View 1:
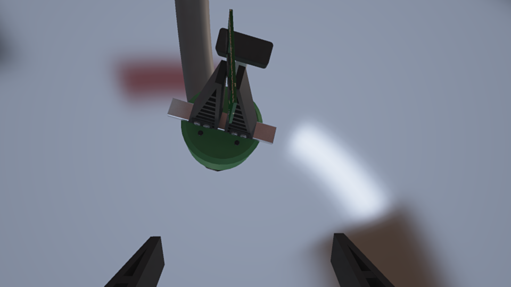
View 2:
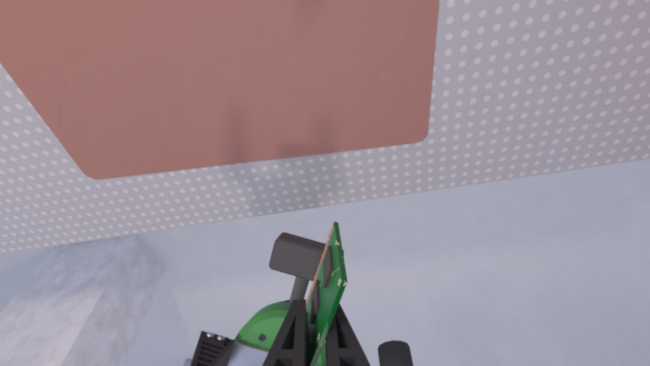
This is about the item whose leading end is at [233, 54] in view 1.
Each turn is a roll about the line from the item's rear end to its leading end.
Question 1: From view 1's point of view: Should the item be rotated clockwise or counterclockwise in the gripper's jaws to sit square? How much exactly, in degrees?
Clockwise, 17°

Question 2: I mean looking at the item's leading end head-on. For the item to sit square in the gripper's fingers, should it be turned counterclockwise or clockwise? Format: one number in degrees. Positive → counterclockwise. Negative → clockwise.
-17
